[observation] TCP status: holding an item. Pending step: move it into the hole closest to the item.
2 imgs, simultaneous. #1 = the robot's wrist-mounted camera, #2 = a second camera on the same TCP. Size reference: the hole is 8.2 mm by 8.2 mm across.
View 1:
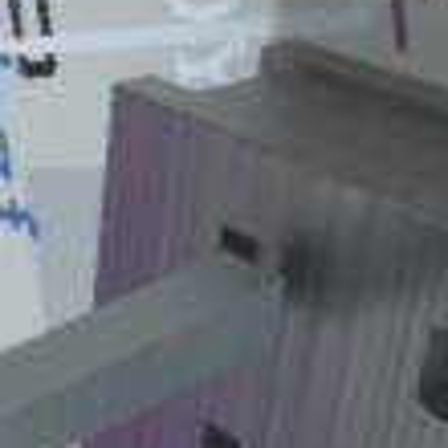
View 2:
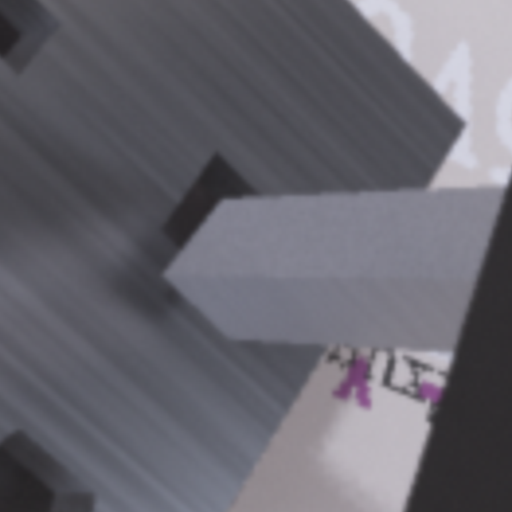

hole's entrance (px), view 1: [245, 270]
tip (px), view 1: [249, 295]
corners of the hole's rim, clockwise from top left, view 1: [221, 223], [279, 251], [269, 319], [213, 288]
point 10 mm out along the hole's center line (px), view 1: [178, 294]
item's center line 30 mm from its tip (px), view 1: [45, 394]
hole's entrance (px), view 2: [223, 222]
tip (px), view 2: [225, 268]
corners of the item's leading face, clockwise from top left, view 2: [222, 199], [285, 262], [228, 338], [162, 275]
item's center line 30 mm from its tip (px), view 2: [440, 270]
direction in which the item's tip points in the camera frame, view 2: [-0.60, 0.15, 0.78]
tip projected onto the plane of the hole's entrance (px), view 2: [194, 272]
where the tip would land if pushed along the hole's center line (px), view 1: [279, 284]
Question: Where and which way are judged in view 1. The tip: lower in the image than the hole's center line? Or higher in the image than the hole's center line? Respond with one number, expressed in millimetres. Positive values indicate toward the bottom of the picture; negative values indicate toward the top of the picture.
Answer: 2.6
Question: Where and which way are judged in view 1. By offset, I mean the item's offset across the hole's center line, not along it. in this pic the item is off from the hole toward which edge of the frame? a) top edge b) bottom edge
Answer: b
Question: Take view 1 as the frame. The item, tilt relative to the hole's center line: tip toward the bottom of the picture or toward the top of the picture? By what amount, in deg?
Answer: up, 4 degrees
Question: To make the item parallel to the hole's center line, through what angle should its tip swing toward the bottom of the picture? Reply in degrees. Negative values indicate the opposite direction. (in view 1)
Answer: 4
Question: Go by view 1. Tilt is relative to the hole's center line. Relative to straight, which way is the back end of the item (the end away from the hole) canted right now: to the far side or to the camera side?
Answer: Camera side
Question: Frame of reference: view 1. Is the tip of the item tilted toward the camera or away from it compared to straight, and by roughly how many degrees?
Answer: Away from the camera, 4°
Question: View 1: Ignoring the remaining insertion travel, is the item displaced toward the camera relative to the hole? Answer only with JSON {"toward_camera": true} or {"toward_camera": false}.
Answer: {"toward_camera": true}
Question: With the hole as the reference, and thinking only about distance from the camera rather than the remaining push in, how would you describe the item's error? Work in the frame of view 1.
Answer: Closer to the camera than the target
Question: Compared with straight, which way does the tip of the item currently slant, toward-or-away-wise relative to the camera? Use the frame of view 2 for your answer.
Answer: Away from the camera
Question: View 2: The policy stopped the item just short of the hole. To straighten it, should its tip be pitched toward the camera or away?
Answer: Its tip should be pitched toward the camera.
